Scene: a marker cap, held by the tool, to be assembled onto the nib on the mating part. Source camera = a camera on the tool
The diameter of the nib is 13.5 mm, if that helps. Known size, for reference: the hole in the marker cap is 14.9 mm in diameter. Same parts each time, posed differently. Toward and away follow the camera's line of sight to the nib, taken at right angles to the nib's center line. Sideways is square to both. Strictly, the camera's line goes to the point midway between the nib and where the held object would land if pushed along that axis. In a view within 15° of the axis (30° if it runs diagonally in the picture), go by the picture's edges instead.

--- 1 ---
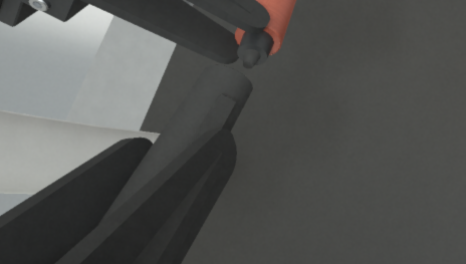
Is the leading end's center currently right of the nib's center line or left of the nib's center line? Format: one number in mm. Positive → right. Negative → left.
-4.3

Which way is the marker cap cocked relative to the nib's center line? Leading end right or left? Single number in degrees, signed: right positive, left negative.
5.8

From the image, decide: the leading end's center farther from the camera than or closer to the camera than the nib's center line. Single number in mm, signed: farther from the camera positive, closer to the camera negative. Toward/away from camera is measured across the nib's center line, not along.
-5.9

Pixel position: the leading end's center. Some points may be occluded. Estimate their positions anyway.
x=228, y=80

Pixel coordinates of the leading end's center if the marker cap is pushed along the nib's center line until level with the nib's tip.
x=241, y=52

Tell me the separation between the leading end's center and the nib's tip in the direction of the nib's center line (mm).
15.3 mm

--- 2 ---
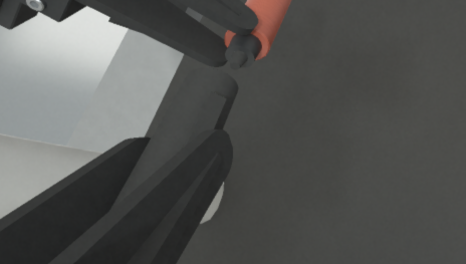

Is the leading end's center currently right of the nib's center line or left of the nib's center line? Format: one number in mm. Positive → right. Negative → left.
-3.8

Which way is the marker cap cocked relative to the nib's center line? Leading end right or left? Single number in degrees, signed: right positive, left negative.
-3.7

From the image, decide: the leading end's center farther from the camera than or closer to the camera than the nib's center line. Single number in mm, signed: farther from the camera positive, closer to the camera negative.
-4.5

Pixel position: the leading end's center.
x=212, y=84

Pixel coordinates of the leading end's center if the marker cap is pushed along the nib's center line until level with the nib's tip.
x=229, y=55

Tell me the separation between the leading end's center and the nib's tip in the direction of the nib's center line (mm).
17.8 mm

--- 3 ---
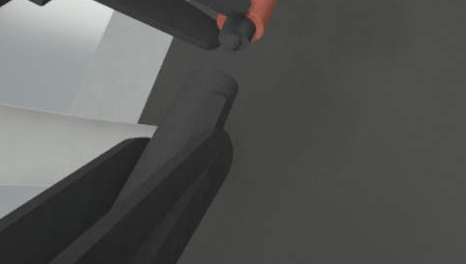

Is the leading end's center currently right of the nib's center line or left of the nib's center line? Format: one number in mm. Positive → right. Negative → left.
0.0

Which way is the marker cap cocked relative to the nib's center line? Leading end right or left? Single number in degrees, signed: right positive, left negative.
0.0

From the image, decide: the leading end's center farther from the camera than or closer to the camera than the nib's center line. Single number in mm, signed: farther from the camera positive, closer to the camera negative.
0.0

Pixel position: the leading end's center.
x=212, y=84

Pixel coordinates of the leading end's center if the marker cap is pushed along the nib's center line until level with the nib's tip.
x=228, y=50

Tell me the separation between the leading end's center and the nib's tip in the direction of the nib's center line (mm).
18.4 mm

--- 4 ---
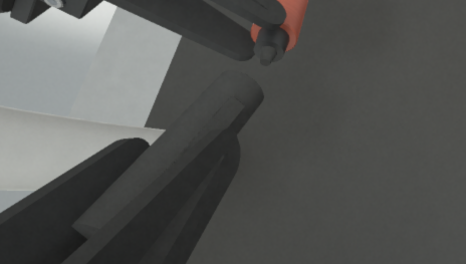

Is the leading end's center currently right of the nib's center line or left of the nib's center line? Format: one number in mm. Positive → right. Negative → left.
-4.7

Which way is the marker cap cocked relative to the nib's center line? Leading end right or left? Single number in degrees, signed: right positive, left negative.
16.3

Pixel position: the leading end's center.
x=241, y=88

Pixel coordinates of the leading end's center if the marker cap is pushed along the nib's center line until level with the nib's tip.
x=252, y=62

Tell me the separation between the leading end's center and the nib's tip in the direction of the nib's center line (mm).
14.1 mm

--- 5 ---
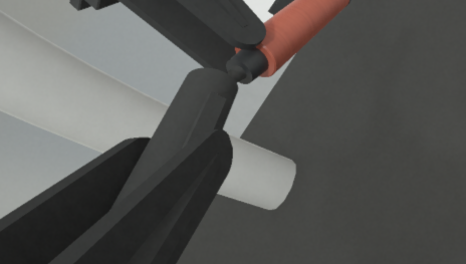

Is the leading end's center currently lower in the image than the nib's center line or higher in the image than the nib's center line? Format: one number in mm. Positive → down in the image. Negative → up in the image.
-2.8

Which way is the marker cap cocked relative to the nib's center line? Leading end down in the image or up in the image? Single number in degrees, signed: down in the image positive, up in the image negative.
-20.6

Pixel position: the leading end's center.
x=212, y=84

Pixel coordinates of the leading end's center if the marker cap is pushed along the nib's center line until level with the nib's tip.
x=222, y=76

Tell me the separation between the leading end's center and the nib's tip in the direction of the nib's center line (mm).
4.8 mm

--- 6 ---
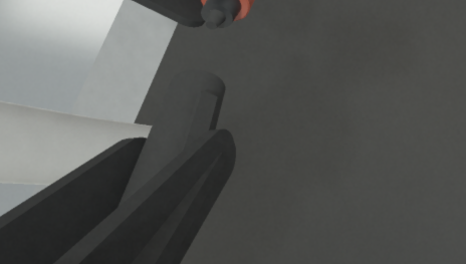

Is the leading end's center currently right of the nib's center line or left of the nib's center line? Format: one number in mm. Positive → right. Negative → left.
6.8

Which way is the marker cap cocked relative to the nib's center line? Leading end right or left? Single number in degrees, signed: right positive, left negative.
-6.9

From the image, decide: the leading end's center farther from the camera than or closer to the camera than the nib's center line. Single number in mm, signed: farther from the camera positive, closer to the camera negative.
9.6

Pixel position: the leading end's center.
x=198, y=86

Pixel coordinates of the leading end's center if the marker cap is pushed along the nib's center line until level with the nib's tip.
x=219, y=48

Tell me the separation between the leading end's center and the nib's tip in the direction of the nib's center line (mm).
22.1 mm

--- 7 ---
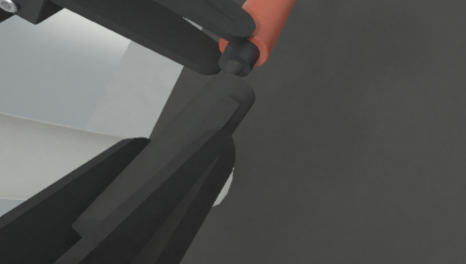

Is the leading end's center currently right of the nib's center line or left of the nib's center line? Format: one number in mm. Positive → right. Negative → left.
3.8

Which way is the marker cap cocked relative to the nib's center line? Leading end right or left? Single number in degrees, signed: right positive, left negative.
8.5

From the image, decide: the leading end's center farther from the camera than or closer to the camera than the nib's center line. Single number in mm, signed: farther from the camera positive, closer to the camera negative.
2.3

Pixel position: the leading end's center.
x=232, y=91

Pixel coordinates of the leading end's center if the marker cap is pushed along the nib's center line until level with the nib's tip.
x=236, y=85

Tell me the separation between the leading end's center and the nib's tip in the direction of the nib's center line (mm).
3.4 mm

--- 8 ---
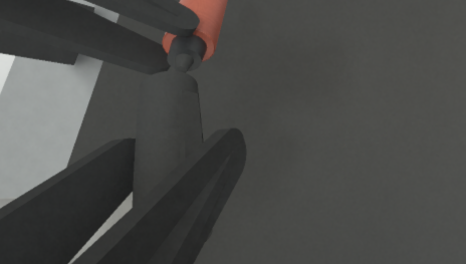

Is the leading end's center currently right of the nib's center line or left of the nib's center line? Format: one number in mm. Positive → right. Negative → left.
-1.7

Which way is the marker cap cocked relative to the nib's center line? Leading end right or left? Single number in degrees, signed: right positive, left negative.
-13.0

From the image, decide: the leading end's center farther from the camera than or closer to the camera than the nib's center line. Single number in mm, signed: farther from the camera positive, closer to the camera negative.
-2.0

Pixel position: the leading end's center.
x=169, y=88

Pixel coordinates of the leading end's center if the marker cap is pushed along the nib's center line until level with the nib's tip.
x=177, y=65

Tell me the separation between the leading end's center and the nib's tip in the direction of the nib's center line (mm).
13.2 mm
